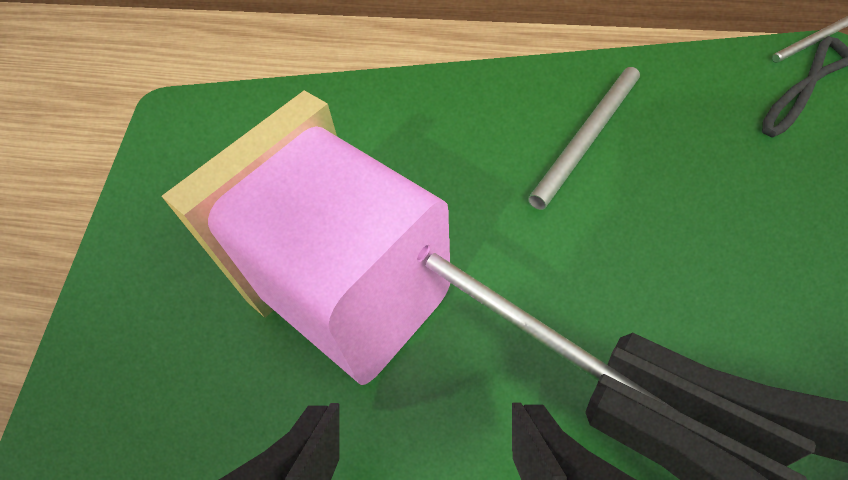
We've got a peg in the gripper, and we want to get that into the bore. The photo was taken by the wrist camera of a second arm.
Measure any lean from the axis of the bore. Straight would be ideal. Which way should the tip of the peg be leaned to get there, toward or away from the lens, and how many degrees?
Away from the lens, 5°
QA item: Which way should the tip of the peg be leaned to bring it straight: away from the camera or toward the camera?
The tip should be leaned 5° away from the camera.
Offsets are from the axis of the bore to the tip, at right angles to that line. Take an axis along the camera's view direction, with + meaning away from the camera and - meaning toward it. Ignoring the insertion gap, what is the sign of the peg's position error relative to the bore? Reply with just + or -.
+
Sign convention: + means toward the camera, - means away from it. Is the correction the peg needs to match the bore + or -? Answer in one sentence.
The correction is +.
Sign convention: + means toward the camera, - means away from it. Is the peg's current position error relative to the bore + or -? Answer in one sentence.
The error is -.
